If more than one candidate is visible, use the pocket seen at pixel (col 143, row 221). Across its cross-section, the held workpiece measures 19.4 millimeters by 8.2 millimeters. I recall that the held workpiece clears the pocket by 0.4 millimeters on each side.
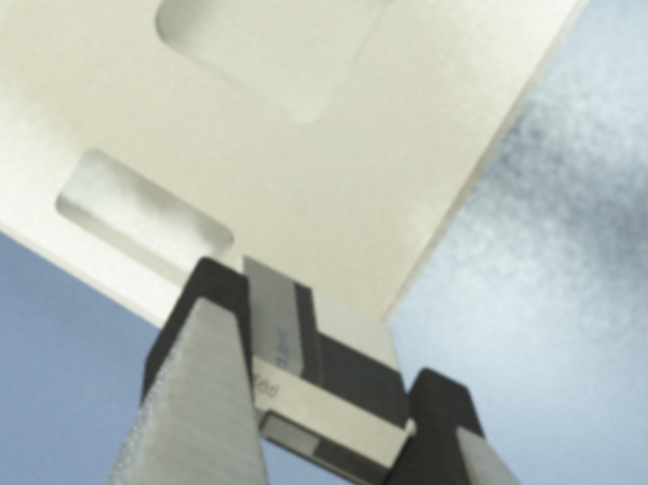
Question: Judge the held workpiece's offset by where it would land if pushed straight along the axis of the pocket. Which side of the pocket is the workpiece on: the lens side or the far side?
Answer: the far side
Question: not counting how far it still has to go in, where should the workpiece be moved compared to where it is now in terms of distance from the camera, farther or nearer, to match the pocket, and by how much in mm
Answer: nearer, 5 mm
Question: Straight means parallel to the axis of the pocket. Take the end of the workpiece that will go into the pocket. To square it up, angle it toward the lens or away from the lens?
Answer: Away from the lens
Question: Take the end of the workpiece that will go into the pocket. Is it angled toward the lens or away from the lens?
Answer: Toward the lens
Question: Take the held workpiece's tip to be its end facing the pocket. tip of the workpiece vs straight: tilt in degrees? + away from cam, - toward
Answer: -1.8°
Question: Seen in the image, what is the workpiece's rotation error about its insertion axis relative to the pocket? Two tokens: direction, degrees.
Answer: anticlockwise 3.4
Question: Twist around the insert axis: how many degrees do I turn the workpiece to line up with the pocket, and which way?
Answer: 3.4°, clockwise
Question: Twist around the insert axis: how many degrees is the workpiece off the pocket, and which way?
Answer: 3.4°, counterclockwise
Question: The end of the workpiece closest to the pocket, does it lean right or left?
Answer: It leans left.
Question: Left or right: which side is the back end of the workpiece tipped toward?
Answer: Right
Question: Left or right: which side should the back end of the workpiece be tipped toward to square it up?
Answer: Left
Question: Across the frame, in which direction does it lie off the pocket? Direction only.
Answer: right
